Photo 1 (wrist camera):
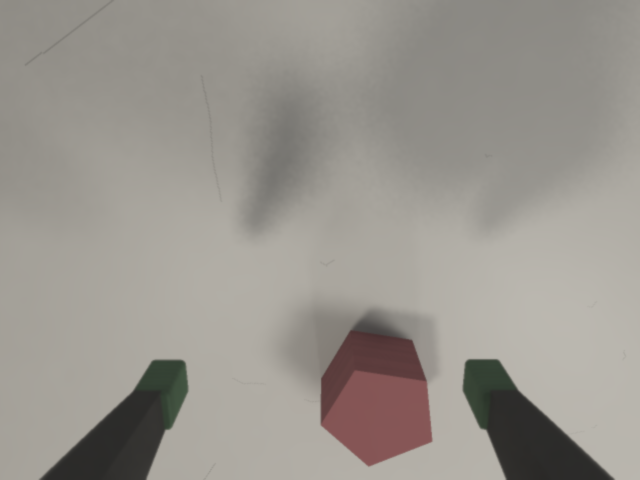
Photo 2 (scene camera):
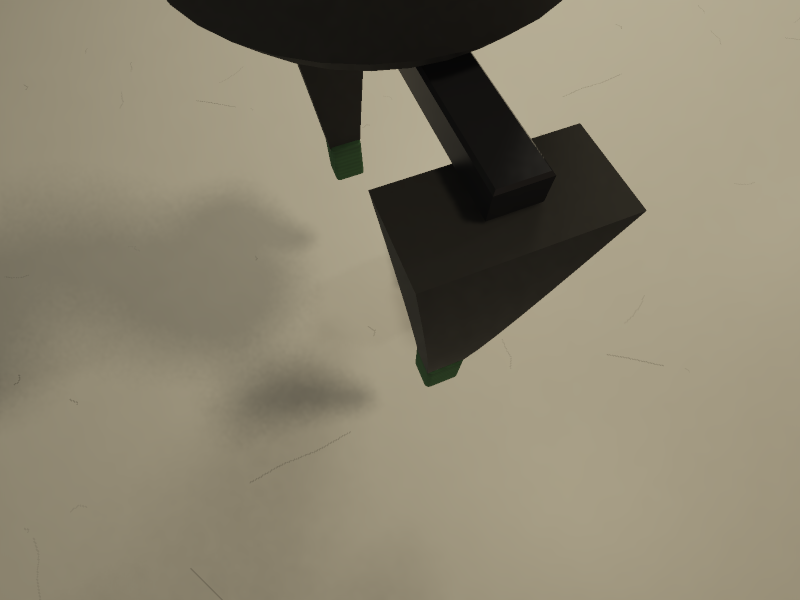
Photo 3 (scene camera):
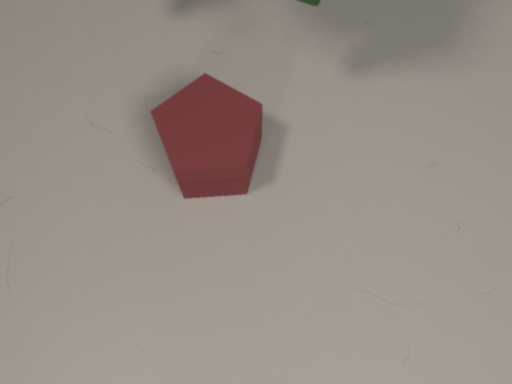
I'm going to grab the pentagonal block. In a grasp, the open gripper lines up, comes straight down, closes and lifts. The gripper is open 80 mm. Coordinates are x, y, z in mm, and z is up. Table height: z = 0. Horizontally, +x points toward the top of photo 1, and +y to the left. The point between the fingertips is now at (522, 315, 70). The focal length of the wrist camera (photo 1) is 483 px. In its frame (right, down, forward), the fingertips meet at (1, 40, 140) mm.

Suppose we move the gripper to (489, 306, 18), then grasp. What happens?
It's held firmly, and lifts cleanly.
